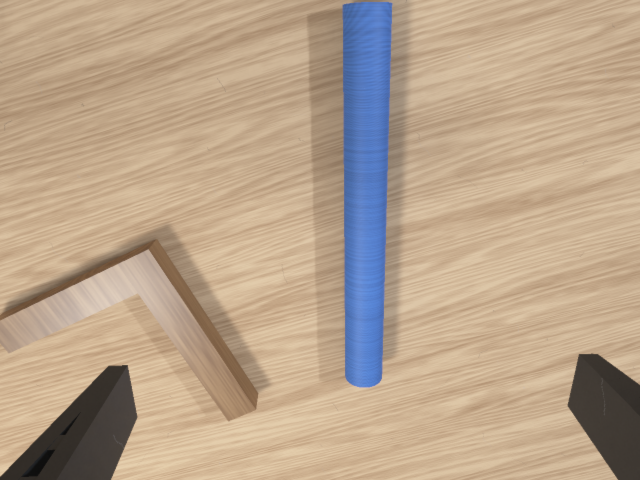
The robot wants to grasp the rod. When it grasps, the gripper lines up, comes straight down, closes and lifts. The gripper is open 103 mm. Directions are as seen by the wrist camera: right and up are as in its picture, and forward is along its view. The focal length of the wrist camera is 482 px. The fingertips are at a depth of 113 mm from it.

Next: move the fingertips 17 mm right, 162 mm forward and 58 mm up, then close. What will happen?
It's held firmly, and lifts cleanly.

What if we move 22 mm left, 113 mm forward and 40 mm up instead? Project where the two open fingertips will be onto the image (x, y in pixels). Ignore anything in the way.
[180, 229] and [400, 225]

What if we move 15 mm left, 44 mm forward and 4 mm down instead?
[140, 361] and [458, 353]

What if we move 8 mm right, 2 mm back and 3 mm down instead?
[163, 408] and [613, 396]

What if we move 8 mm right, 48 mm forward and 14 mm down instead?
[214, 389] and [522, 381]

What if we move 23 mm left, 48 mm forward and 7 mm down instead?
[119, 367] and [429, 360]

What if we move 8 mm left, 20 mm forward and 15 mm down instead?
[133, 422] and [506, 412]

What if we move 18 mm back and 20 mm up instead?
[96, 317] and [620, 305]
